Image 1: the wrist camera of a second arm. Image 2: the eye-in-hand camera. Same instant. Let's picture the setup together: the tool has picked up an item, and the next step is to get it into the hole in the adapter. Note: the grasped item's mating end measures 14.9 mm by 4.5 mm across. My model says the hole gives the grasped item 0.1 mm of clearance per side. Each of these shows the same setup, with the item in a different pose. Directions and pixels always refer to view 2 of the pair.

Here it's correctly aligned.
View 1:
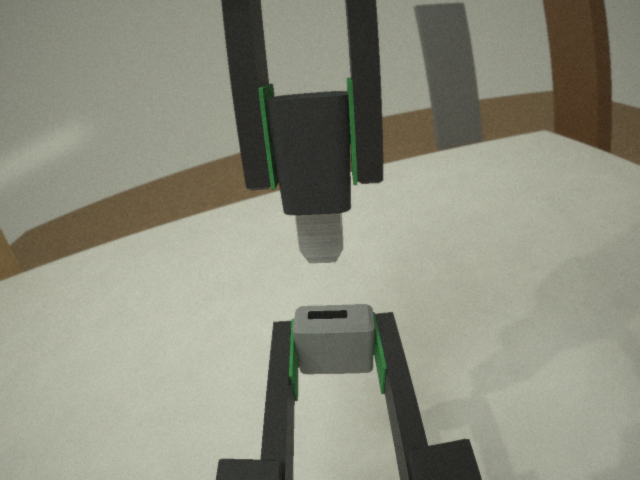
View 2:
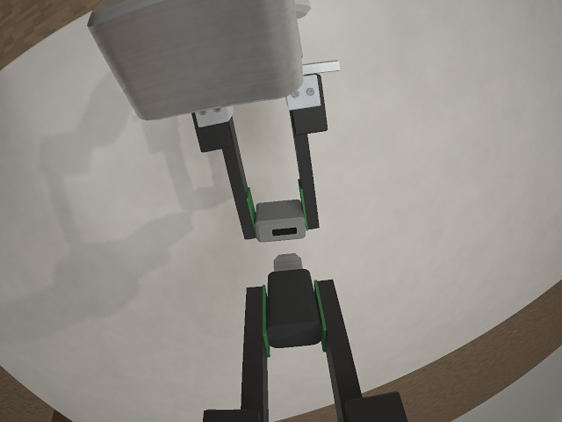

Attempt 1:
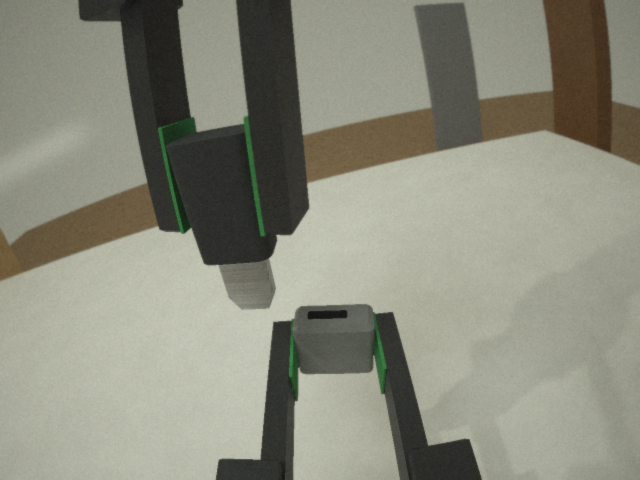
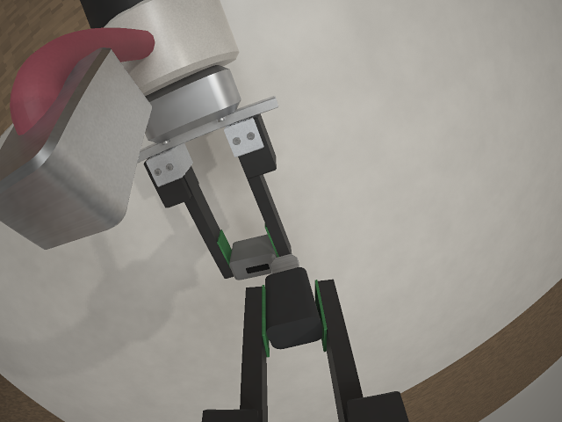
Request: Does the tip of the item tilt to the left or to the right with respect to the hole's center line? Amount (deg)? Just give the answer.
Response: 3° left

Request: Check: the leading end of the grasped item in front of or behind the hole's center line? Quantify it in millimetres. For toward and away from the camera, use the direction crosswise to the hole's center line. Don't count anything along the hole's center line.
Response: 22.3 mm in front

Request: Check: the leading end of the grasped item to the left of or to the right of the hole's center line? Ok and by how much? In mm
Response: 15.6 mm right

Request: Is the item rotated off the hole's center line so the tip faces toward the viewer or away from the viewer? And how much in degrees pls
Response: 1° away
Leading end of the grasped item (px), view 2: (283, 257)
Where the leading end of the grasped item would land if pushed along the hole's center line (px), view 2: (282, 239)
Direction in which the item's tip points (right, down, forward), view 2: [-0.08, -0.45, 0.89]
